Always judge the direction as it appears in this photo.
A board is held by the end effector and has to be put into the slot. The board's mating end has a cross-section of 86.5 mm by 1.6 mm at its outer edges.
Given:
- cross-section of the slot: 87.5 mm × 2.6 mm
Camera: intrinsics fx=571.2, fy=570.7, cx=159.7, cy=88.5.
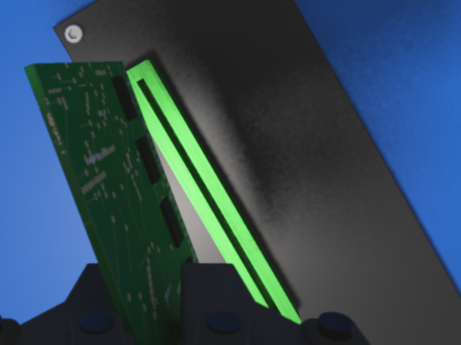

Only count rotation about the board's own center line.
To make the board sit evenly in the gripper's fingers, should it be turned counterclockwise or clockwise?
clockwise
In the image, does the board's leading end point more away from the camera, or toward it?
away
